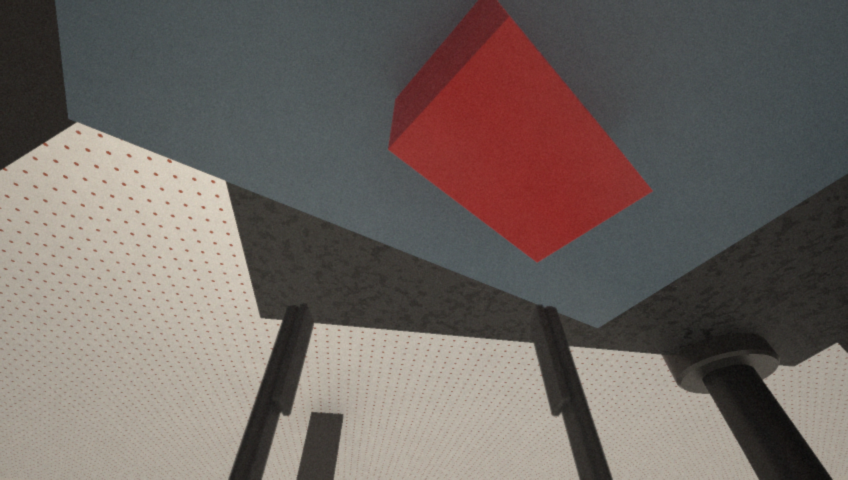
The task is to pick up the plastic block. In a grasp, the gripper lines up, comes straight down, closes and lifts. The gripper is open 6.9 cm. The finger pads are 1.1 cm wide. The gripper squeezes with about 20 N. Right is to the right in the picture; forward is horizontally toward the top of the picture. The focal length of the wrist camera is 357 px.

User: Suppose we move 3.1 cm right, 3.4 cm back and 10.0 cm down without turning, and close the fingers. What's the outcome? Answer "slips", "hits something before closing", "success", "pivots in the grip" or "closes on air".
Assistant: hits something before closing
